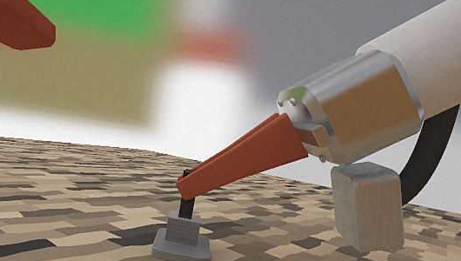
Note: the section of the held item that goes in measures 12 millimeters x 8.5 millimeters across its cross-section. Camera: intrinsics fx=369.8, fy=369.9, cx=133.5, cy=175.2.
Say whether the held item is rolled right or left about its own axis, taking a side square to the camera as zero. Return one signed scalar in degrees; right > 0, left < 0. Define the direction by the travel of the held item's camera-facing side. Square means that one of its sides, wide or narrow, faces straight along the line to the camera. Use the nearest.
1

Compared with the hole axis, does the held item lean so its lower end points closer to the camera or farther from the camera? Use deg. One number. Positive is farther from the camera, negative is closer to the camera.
4

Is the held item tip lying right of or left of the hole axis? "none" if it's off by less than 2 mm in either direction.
none

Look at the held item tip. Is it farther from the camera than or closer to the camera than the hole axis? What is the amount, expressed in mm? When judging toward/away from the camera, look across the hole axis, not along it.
Can't tell exactly from this view: somewhere between 8.0 mm closer and 5.0 mm farther. I'd look again from closer, or from another side.
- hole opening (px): [185, 216]
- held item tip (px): [185, 212]
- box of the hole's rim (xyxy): [178, 213, 191, 219]
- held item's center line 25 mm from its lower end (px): [191, 175]
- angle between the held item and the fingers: 53°
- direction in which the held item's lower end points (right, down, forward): [-0.13, 0.97, 0.20]
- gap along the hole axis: 2.4 mm
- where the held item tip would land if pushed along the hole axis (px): [185, 216]
